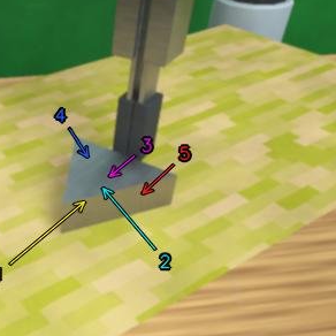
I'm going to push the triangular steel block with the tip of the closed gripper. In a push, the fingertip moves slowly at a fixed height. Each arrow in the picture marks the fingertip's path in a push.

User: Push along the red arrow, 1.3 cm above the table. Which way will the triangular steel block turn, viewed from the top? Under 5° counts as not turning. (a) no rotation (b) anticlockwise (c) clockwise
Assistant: c
